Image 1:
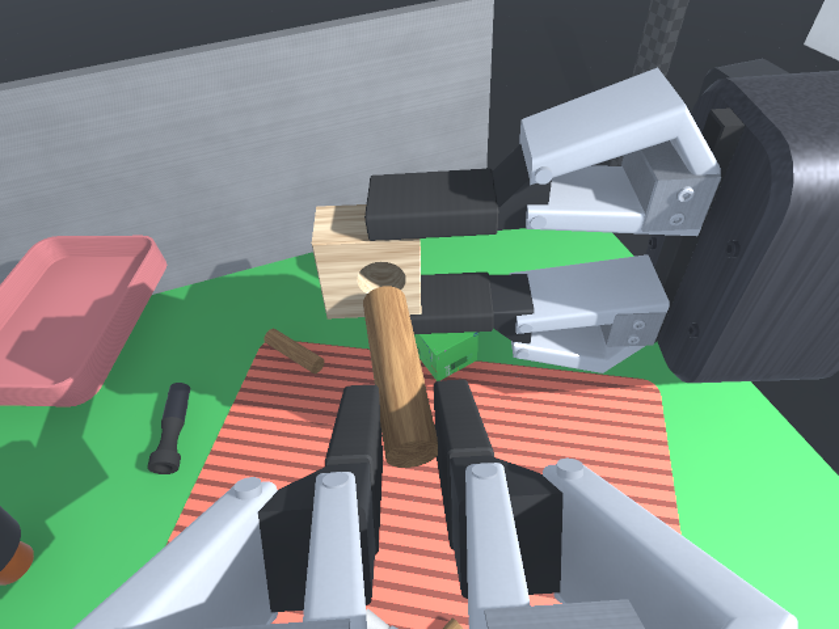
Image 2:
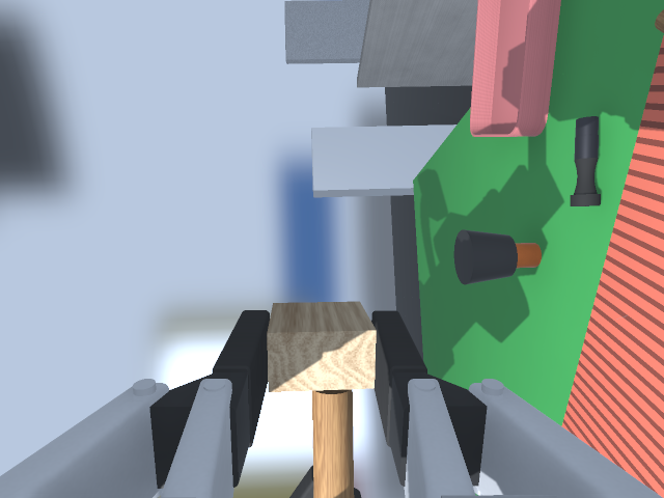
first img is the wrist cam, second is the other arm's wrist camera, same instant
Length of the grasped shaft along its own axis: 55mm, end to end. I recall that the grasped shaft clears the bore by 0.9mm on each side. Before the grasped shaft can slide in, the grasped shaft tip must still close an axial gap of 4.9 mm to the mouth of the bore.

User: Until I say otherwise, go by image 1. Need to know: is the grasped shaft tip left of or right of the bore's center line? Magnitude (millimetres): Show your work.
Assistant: Tip at [384, 301], bore at [381, 280]
Gap along the axis ≈ 4.9 mm
Pushed straight in, it lands at [384, 291]
Its miss has a component of 2.4 px right
Scale that way ≈ 3.05 px/mm
Offset = 2.4 / 3.05 = 0.8 mm
=> 0.8 mm right

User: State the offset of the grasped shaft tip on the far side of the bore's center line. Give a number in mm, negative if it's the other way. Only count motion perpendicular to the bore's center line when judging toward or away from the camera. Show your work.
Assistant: Image 1: tip at [384, 301], bore at [381, 280]
Image 2: tip at [332, 386], bore at [317, 372]
Let g be the gap along the axis, d the offset away from image 1's camera, and s the offset to the right in image 1
s ≈ 0.8 mm
In image 1 it looks 7.0 mm out along the axis: 0.68 g + 0.73 d = 7.0
In image 2 it looks 4.6 mm out along the axis: 0.9 g - 0.04 d + 0.43 s = 4.6
Solving: g = 5.0 mm, d = 5.0 mm
=> 5.0

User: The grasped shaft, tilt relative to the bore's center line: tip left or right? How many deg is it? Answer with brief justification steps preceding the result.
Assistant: Tip at [384, 301]
50 mm back along its center line: [409, 438]
If it were straight, that would be at [386, 439]
The difference has a component of 23.0 px right
At about 3.85 px/mm, that's 23.0 / 3.85 = 6.0 mm
Its tail end leans asin(6.0 / 50) = 7° that way, so its tip points left
=> 7° left
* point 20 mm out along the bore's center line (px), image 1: [382, 326]
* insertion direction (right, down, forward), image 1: [-0.06, -0.73, 0.68]
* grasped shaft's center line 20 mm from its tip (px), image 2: [333, 443]
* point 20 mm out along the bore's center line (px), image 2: [317, 426]
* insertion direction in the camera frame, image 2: [0.01, -0.99, -0.15]
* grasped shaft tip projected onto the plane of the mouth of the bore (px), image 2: [332, 373]

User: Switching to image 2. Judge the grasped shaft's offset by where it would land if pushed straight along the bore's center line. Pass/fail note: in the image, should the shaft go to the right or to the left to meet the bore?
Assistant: To the left

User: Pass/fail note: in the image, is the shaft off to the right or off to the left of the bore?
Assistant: Off to the right
